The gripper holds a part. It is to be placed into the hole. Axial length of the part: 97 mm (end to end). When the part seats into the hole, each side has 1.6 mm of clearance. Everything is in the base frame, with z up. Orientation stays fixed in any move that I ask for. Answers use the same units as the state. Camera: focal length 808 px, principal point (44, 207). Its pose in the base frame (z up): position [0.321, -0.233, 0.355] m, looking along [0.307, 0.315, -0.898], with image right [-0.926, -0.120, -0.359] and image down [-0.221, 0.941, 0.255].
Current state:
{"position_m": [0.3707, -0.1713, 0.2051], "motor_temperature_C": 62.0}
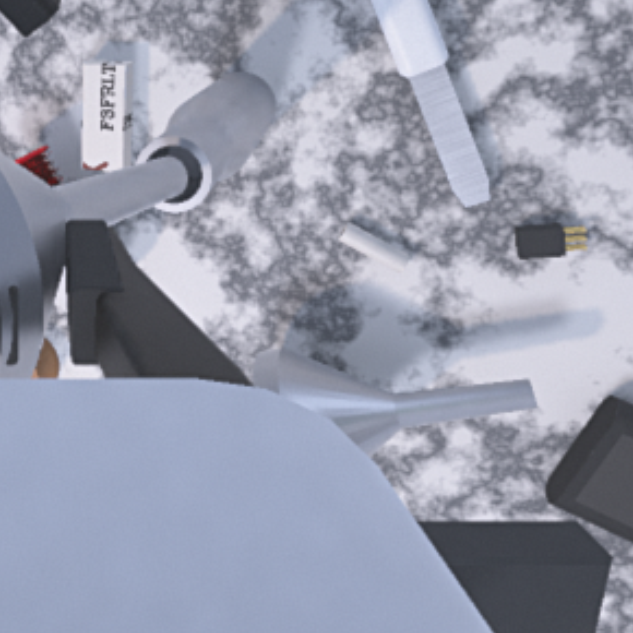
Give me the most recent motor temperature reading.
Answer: 62.0 C
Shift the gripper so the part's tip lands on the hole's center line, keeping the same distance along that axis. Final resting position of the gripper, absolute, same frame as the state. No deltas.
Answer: [0.3717, -0.1695, 0.2051]
